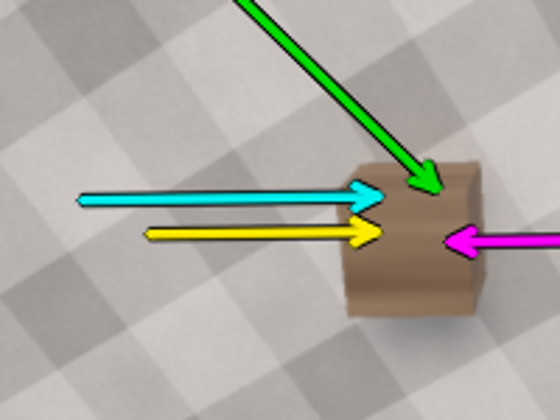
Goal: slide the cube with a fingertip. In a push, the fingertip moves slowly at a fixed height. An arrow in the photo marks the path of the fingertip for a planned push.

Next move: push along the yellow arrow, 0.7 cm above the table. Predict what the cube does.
It slides along with almost no turn.
